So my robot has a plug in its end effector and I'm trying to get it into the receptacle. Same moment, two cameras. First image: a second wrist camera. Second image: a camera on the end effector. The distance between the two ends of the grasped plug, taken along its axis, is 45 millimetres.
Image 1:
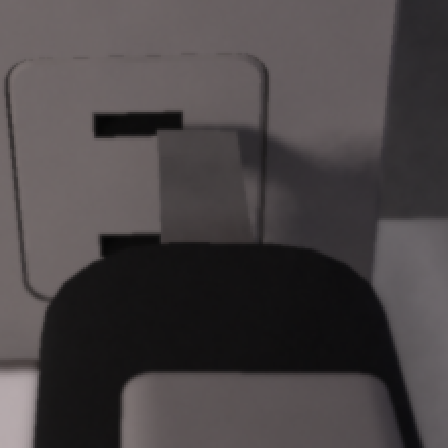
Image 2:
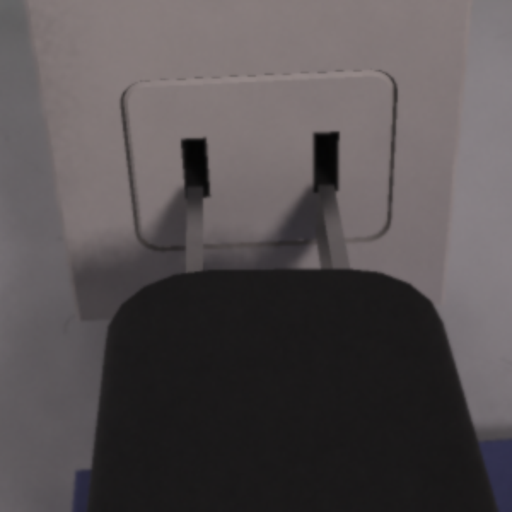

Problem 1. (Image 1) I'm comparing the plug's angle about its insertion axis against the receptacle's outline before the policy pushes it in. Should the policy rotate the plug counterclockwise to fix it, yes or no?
Yes.
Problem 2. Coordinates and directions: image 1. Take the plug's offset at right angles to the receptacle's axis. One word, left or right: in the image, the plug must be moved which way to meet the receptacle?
left
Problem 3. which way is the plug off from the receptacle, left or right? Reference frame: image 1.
right
